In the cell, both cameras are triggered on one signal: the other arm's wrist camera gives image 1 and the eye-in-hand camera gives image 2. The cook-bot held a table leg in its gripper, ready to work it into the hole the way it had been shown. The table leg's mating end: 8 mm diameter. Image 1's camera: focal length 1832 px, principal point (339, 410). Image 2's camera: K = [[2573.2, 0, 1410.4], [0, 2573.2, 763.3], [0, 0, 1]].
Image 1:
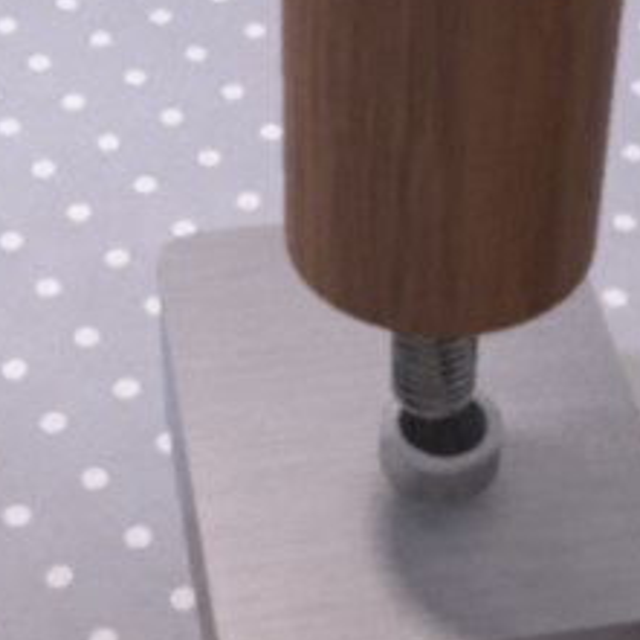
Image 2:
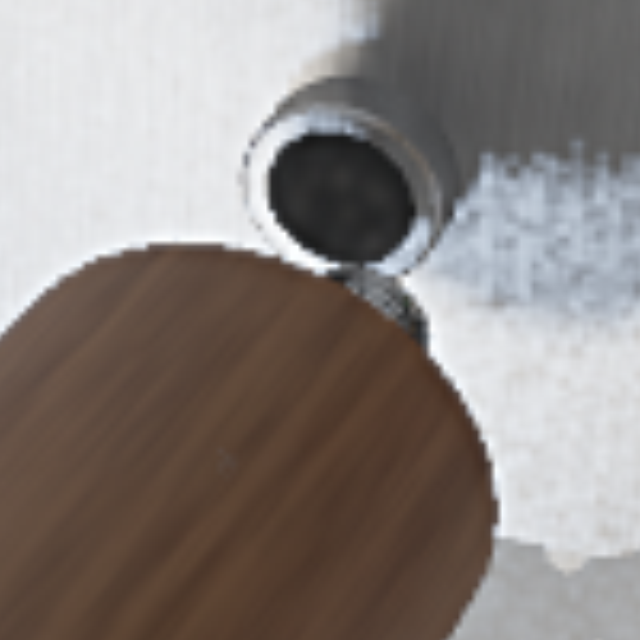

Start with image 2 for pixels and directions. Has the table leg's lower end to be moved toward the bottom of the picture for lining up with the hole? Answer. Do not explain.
No

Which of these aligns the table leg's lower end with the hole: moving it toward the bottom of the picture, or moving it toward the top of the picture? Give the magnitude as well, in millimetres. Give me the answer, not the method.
Up, 3.9 mm

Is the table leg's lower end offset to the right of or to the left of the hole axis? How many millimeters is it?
Right, 3.3 mm

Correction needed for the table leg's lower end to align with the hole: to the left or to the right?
Left

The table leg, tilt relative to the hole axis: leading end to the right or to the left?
Right

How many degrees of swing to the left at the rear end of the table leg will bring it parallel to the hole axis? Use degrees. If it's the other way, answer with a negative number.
-4

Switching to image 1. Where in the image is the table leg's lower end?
(432, 388)

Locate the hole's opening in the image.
(442, 422)

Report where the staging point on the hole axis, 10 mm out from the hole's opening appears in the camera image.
(450, 353)

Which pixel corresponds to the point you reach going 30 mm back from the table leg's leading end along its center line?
(445, 123)

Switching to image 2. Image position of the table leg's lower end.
(366, 323)

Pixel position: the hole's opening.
(340, 199)

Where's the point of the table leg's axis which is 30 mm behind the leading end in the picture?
(168, 574)

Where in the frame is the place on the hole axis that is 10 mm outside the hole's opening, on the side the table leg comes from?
(295, 263)

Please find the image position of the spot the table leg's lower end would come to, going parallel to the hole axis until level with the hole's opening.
(408, 255)

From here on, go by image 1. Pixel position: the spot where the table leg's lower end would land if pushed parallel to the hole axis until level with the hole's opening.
(425, 459)

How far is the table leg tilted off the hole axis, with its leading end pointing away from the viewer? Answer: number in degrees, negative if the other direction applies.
-3

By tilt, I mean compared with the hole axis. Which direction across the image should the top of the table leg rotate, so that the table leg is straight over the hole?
Right

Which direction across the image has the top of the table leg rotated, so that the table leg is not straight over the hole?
Left
